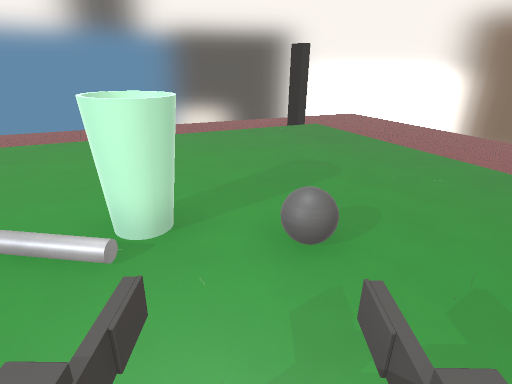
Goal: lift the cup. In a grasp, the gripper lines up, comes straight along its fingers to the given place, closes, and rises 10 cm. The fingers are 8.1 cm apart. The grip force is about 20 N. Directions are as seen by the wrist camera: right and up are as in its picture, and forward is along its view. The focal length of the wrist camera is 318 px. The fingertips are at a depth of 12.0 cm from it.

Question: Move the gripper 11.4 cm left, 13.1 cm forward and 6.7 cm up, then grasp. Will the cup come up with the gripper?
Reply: No

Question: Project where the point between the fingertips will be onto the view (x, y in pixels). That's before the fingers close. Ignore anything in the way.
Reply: (109, 157)

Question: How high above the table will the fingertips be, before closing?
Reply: 6.8 cm

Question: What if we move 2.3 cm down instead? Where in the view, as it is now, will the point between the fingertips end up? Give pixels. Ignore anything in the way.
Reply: (253, 357)

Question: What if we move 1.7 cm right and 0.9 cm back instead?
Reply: (299, 305)

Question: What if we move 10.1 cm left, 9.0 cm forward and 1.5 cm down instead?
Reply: (101, 274)

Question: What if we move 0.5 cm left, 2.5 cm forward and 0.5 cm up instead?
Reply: (242, 268)
